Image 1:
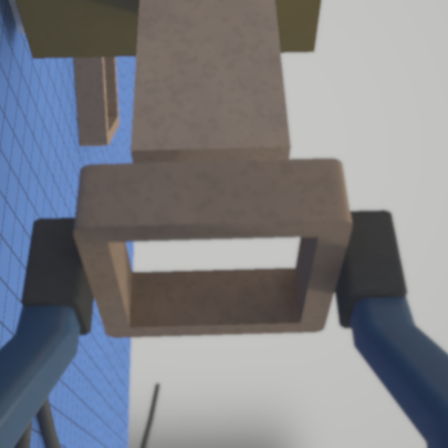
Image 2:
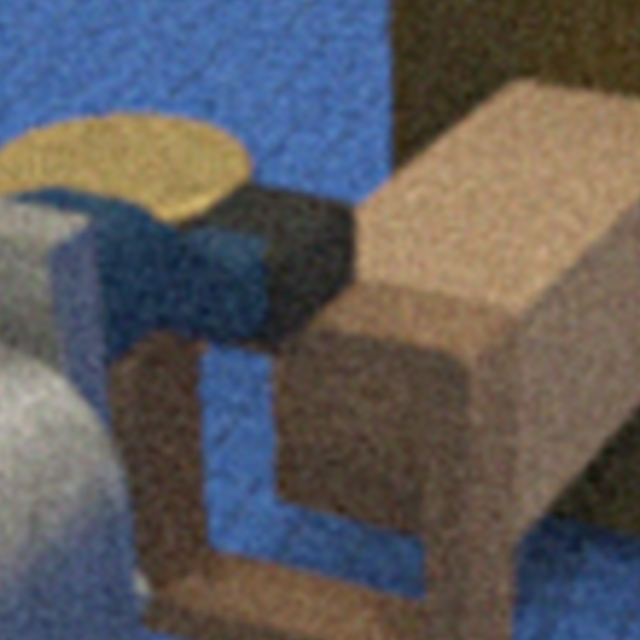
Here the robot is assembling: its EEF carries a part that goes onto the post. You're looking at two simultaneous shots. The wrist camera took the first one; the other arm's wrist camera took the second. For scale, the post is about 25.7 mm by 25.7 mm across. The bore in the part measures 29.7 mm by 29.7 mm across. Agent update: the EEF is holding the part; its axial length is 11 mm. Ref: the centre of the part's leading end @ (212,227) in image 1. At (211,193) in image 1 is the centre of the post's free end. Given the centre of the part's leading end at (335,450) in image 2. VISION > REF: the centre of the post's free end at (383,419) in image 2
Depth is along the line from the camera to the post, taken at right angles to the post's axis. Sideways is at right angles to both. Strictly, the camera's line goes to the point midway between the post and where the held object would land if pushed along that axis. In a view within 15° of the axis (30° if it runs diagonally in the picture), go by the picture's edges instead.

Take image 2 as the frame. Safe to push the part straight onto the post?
Yes. It's lined up and straight, so guide it straight on.
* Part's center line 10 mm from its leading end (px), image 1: (214,282)
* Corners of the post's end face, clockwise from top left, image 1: (130,150), (290,146), (280,230), (144,233)
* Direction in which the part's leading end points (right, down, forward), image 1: [-0.02, -0.80, 0.60]
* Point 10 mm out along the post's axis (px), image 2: (336,463)
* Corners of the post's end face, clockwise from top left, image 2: (266,278), (503,327), (499,559), (275,502)
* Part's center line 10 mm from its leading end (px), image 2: (286,496)
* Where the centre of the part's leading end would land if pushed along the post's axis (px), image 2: (371,416)
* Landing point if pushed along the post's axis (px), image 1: (211,189)
